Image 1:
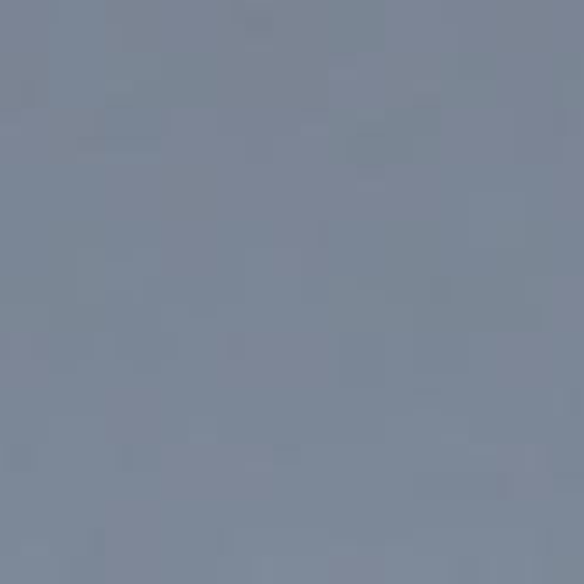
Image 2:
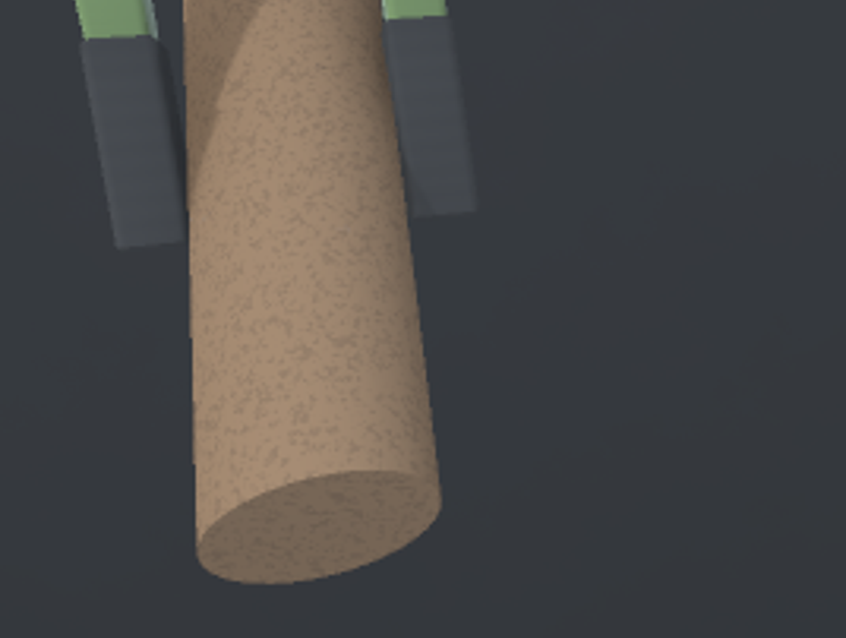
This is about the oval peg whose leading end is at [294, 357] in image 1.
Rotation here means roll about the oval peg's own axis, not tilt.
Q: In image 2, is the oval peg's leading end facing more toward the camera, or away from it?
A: toward

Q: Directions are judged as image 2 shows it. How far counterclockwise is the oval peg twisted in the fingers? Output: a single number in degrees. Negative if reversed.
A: 28
